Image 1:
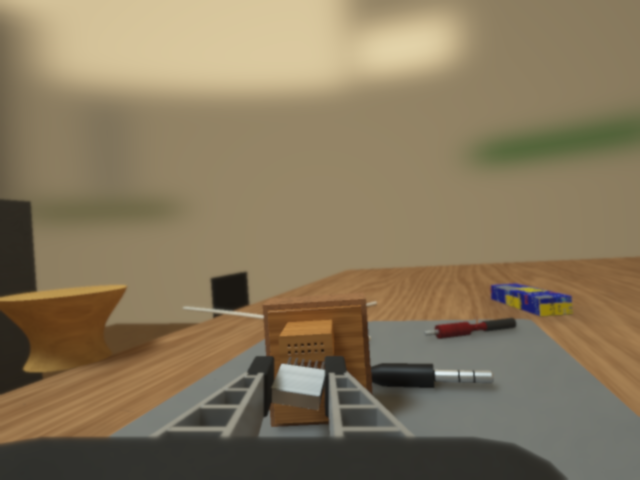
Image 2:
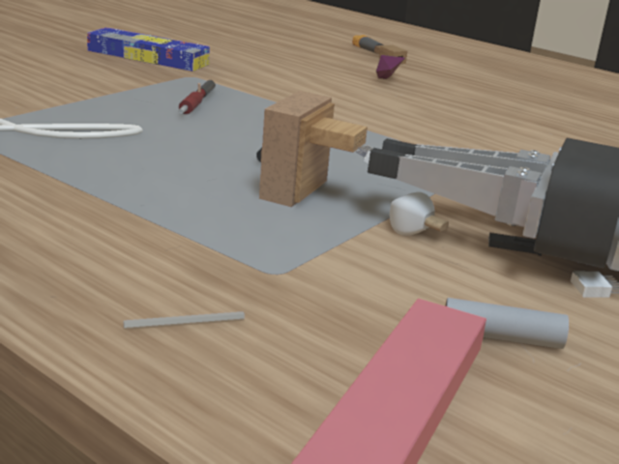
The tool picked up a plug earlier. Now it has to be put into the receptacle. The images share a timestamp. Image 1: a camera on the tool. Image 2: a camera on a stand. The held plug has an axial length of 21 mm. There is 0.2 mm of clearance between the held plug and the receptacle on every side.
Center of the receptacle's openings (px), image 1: [305, 348]
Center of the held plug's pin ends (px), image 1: [306, 363]
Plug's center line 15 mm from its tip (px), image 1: [298, 387]
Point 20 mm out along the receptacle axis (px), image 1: [301, 363]
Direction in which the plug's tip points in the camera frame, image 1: [0.15, -0.28, 0.95]
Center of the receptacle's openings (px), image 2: [360, 139]
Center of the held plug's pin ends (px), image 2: [361, 148]
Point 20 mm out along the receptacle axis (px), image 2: [392, 146]
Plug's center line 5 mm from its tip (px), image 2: [368, 152]
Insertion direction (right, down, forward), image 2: [-0.91, -0.25, 0.34]
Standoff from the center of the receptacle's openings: 1.5 mm
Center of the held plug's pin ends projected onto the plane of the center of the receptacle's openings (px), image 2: [359, 148]
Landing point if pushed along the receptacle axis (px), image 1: [307, 361]
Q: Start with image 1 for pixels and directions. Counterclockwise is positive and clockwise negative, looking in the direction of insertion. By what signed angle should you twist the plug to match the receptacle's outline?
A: +9.1°
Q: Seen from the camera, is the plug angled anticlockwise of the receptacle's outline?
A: No
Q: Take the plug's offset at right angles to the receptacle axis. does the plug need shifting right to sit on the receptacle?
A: no
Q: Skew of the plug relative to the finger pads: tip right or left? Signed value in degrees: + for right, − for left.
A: 8.9
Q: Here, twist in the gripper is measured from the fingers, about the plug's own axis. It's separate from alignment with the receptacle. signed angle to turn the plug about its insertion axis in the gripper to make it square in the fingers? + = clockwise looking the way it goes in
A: -3.5°
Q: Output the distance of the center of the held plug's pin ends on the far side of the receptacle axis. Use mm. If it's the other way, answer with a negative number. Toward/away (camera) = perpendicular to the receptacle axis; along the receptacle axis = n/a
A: 4.9
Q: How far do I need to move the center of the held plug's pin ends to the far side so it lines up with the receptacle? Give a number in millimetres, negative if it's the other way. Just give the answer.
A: -4.9
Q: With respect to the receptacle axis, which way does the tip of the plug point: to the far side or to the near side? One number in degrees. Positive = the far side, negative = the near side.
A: -17.7
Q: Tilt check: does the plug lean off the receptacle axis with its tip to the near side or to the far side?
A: Near side
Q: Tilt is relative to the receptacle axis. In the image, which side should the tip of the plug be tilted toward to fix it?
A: Left
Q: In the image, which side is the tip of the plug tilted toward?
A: Right
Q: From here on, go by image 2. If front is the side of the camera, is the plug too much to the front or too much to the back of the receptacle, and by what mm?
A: Too much to the back, 1.9 mm.
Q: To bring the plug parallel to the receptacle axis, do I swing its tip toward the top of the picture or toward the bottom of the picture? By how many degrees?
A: 17.7 degrees down
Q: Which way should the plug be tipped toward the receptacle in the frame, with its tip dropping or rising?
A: dropping
